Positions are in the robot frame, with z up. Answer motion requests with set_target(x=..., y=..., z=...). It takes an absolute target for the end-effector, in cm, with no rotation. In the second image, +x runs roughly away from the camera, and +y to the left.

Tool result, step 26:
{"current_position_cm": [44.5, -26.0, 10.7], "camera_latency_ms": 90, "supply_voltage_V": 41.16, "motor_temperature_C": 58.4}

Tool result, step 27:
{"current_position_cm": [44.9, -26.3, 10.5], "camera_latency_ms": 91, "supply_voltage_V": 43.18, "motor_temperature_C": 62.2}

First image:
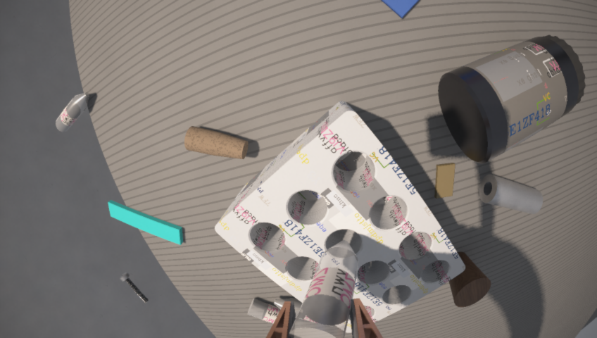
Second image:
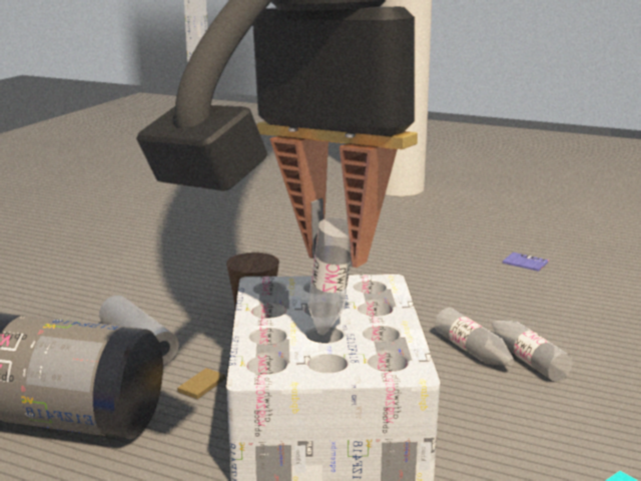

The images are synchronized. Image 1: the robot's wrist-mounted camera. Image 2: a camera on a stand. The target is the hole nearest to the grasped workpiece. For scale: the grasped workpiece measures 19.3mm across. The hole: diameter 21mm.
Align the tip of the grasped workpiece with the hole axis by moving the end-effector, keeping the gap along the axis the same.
set_target(x=45.1, y=-26.5, z=10.5)

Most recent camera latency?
91 ms

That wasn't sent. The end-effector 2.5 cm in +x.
set_target(x=47.4, y=-26.3, z=10.5)
